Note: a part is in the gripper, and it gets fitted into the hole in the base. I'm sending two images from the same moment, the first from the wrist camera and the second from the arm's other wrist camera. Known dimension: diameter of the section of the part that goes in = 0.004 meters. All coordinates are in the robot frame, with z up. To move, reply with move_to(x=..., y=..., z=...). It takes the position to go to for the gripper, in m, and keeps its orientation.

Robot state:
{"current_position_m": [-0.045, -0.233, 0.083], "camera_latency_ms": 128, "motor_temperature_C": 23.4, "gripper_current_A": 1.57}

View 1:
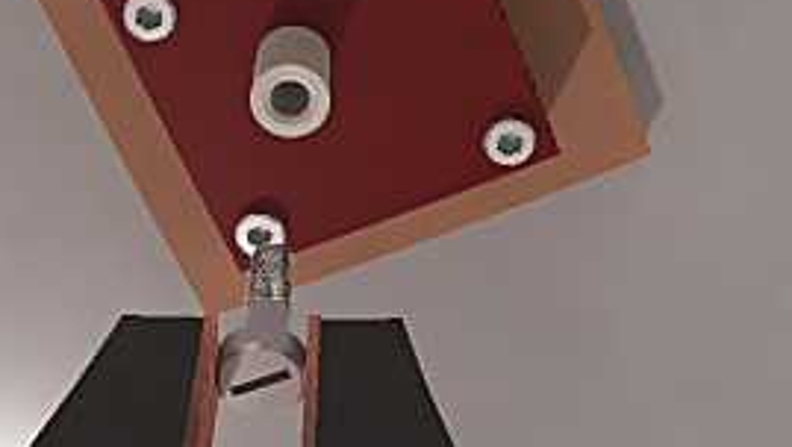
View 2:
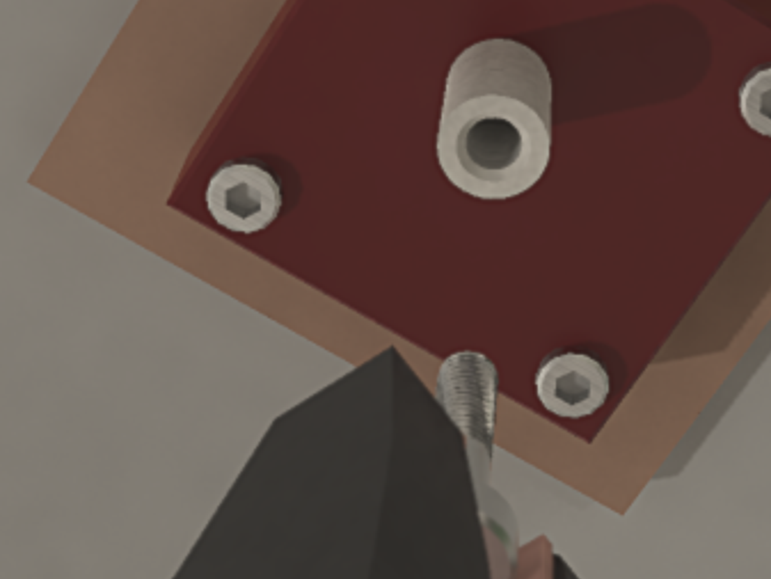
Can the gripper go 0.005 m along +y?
move_to(x=-0.045, y=-0.228, z=0.083)
